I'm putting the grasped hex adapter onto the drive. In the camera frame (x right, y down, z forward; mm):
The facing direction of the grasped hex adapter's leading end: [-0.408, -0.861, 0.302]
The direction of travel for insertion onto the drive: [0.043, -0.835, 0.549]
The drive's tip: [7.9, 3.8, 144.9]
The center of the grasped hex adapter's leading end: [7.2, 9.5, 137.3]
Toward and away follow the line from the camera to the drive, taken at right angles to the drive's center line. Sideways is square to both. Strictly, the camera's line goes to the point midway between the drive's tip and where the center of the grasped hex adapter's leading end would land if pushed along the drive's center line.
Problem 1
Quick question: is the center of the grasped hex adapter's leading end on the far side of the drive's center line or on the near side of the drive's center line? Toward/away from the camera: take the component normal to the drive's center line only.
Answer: near side
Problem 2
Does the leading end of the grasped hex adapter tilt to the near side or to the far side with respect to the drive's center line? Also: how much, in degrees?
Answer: 15.3° to the near side
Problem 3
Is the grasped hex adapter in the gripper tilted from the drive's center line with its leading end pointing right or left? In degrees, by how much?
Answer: 26.0° left
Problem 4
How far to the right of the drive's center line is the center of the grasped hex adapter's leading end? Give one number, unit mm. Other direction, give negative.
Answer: -0.2
